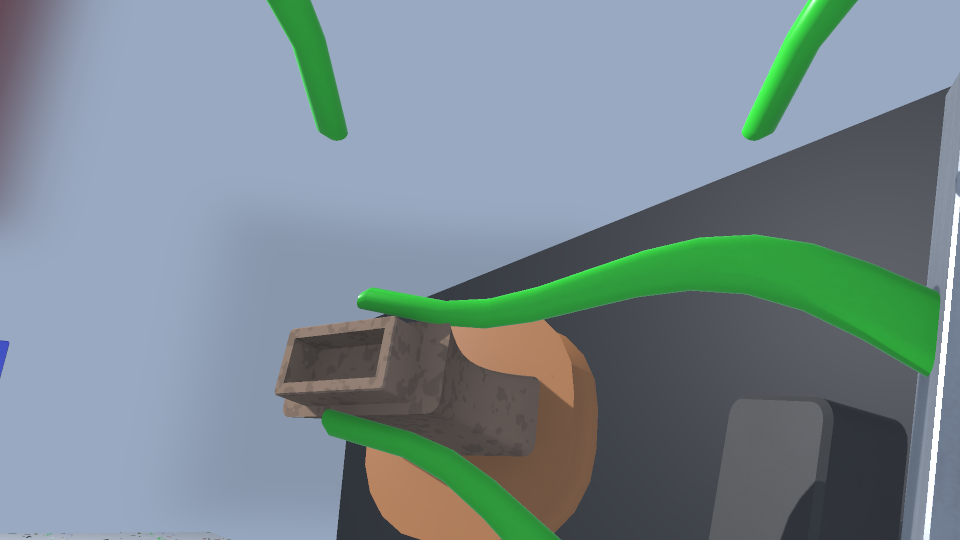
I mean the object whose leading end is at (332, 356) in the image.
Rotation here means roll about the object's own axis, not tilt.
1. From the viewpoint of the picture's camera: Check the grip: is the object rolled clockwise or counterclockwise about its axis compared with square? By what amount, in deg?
13° counterclockwise

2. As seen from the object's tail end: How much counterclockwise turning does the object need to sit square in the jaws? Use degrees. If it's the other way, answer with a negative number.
13

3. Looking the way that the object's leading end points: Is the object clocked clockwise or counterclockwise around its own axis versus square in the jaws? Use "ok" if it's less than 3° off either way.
clockwise

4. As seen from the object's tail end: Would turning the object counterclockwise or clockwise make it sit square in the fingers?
counterclockwise
